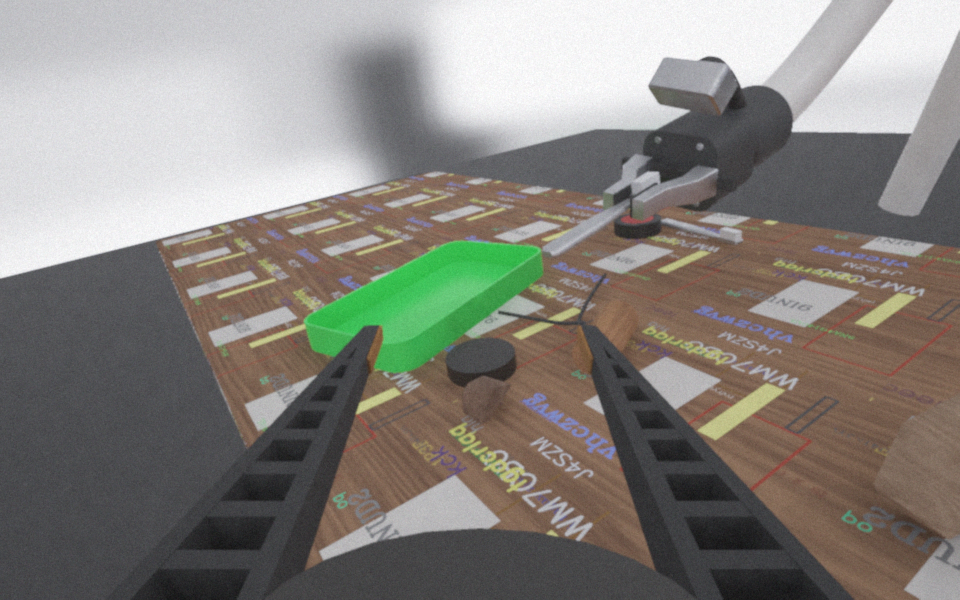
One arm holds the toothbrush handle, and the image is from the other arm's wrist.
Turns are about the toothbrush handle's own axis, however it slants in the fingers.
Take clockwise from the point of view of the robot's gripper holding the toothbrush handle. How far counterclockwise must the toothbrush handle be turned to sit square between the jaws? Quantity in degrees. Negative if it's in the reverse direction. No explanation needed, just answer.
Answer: 8
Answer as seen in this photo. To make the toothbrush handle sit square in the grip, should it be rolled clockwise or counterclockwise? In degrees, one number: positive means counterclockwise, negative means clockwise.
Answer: -8
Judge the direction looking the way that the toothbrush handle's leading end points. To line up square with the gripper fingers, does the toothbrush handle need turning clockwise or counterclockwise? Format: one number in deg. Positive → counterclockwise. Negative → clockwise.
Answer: 8
